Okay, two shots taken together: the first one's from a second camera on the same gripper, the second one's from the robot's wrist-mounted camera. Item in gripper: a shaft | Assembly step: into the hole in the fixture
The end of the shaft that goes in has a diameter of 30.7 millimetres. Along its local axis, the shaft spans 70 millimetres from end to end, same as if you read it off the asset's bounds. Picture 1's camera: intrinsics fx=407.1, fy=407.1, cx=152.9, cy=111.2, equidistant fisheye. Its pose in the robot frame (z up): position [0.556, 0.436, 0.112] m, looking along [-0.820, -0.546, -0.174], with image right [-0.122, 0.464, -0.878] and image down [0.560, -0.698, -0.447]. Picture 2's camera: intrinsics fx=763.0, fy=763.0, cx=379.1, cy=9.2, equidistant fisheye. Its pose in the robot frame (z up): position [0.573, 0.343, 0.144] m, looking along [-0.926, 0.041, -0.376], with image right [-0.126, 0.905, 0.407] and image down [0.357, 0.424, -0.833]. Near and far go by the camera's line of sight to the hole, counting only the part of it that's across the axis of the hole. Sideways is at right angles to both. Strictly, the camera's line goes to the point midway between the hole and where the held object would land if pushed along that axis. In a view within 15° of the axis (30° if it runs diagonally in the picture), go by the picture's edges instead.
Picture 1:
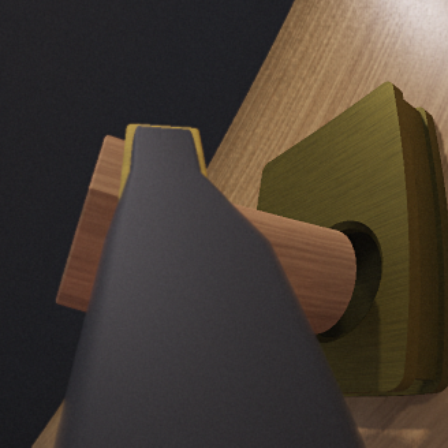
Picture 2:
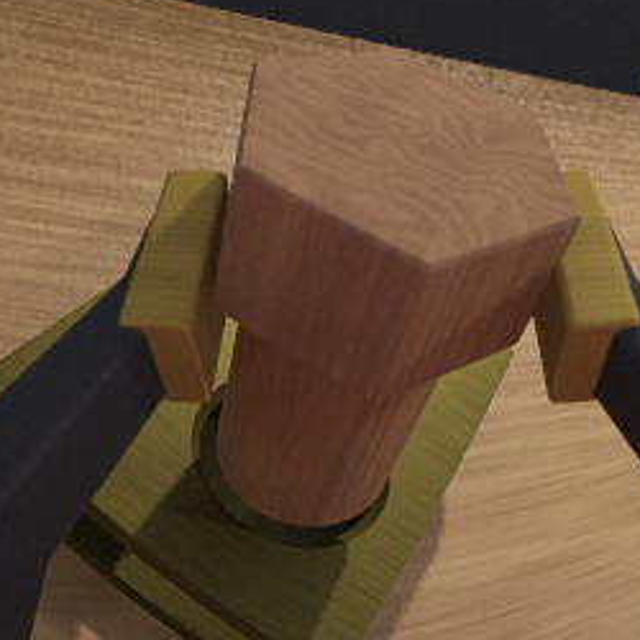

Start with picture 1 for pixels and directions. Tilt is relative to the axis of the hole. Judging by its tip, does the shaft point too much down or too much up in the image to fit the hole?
up

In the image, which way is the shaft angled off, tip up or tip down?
Tip up

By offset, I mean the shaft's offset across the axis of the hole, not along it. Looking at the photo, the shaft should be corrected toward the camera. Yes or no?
No

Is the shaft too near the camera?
Yes

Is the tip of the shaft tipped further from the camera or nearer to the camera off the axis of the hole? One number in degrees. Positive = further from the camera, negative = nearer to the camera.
-7

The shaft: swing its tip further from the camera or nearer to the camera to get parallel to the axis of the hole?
further
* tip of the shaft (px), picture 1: [322, 281]
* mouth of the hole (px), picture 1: [332, 280]
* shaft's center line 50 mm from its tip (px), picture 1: [156, 244]
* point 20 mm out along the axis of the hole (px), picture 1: [283, 262]
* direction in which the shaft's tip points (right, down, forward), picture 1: [0.95, 0.31, 0.09]
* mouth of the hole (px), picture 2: [293, 455]
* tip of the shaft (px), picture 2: [303, 451]
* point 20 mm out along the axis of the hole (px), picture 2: [334, 400]
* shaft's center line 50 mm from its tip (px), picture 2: [369, 256]
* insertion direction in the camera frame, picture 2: [-0.41, 0.83, 0.38]
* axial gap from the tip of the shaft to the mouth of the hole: 5 mm
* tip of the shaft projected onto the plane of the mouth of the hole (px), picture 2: [293, 464]
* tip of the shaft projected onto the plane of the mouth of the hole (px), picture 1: [334, 285]
